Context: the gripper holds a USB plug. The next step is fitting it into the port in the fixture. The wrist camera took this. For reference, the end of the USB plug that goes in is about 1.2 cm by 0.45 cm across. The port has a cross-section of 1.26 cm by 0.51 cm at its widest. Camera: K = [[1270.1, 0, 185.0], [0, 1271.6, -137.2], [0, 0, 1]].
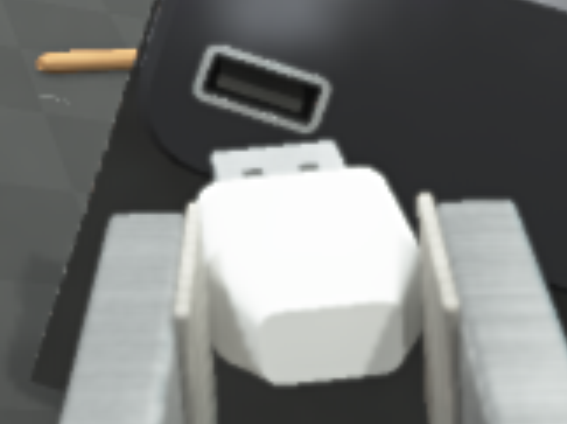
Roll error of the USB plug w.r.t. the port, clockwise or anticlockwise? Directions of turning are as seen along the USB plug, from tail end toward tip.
anticlockwise
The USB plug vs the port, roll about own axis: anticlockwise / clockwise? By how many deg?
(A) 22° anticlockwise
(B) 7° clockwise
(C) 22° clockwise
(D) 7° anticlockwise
A
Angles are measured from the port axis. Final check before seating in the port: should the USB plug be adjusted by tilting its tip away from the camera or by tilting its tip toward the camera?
It should be adjusted by tilting its tip 3° toward the camera.
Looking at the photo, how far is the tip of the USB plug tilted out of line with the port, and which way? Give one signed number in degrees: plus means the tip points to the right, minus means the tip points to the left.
-7°
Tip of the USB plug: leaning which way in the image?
Left
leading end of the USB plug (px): (274, 168)
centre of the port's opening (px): (261, 89)
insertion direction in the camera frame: [0.07, -0.23, 0.97]
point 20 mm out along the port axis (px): (260, 174)
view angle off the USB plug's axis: 25°
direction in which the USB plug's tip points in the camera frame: [-0.06, -0.17, 0.98]
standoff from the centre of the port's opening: 0.016 m
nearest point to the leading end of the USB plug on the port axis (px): (260, 154)
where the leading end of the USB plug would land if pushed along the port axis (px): (274, 101)
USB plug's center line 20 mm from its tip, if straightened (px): (275, 280)
